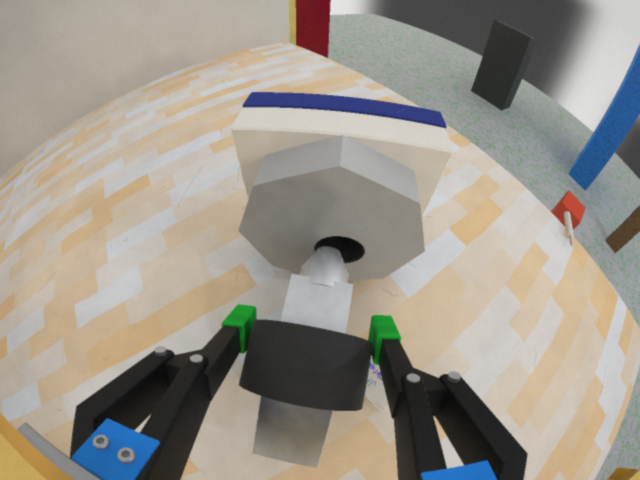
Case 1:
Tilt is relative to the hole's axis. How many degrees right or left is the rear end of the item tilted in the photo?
4° left.
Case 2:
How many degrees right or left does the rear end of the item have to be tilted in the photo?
4° right.
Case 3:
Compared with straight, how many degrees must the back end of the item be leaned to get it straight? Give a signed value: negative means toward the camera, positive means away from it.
-7°
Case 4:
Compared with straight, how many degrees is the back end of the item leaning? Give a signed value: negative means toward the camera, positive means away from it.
+7°
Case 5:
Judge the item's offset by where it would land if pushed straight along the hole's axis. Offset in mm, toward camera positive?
3 mm
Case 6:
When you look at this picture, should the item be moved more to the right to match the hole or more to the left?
right
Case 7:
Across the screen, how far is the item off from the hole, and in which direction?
6 mm to the left
